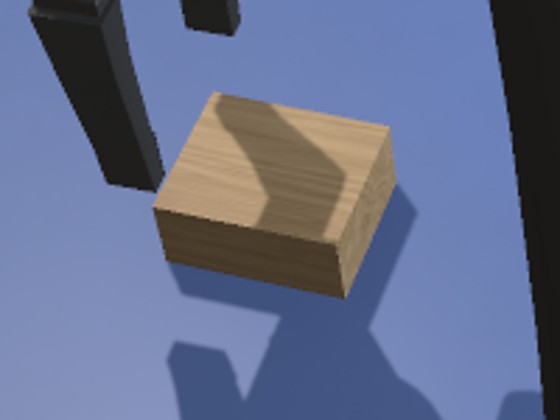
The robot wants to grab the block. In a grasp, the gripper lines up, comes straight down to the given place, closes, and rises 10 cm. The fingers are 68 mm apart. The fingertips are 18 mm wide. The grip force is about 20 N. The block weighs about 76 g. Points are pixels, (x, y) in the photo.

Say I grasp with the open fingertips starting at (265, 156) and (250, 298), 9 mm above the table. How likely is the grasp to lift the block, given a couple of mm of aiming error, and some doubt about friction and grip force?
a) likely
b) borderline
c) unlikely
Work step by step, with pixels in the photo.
Way in: a finger hits the block at (233, 115).
Answer: c
